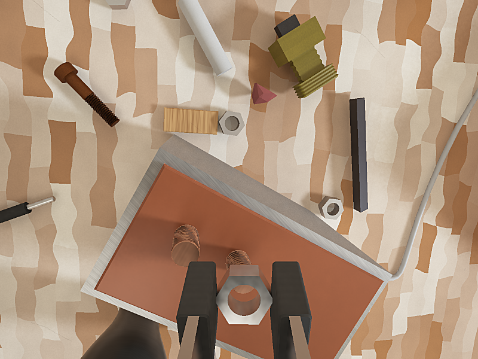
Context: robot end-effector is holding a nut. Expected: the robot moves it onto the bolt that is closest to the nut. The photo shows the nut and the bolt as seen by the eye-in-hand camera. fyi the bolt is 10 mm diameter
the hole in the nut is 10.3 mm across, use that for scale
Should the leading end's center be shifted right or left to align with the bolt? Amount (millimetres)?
Right, 1 mm
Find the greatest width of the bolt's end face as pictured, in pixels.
27 px
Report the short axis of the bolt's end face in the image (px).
24 px
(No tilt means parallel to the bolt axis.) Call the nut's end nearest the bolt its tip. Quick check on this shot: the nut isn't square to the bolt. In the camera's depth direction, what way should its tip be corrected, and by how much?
Toward the camera, 6°
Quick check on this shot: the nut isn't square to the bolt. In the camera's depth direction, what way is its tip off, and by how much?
Away from the camera, 6°
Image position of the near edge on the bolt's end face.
x=240, y=270
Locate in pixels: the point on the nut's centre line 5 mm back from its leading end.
x=244, y=294
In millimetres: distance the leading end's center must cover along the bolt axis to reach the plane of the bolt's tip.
7 mm
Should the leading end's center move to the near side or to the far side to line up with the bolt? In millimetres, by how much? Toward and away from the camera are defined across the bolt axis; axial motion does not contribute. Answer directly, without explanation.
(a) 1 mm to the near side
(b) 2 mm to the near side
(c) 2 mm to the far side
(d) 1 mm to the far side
c
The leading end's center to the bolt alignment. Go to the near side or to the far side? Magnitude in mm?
Far side, 2 mm
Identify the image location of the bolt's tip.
x=244, y=281
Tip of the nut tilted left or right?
Right
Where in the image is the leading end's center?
x=244, y=287
